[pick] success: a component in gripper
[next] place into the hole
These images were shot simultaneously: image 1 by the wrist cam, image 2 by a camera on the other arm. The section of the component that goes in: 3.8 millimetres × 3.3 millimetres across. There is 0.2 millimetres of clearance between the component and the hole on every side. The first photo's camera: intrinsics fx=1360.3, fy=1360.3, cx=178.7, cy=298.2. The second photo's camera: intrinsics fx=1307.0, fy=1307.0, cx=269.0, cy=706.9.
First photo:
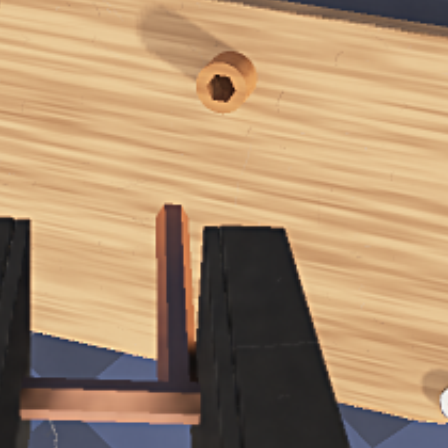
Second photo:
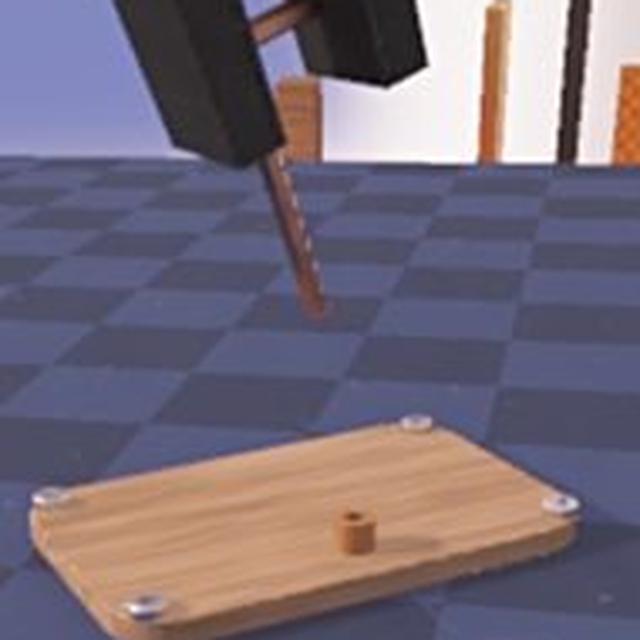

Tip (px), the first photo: (172, 216)
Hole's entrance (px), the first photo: (220, 88)
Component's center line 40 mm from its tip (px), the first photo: (178, 400)
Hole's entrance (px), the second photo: (354, 516)
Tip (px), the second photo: (318, 311)
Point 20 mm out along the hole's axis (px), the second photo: (356, 401)
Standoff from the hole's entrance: 34.0 mm
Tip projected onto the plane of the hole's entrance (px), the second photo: (319, 513)
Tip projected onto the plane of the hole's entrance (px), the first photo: (250, 121)

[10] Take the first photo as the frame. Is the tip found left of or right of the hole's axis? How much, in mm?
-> Right, 4.3 mm

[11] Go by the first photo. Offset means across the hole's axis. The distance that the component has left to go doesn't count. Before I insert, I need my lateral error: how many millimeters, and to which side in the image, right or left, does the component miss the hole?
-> 4.3 mm, right

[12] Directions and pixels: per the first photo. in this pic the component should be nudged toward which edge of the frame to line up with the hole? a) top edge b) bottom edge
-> a

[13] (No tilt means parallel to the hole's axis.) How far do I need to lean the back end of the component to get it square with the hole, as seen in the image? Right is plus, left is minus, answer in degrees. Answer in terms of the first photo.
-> -19°

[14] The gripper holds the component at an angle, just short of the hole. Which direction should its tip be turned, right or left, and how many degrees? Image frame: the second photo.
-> Left, 17 degrees

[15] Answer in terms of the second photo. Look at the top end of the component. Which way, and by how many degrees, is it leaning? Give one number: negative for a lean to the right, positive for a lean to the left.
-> +17°

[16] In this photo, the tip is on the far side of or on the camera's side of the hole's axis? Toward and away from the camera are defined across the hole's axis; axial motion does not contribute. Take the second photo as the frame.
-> Far side

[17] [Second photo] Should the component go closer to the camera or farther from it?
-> Closer
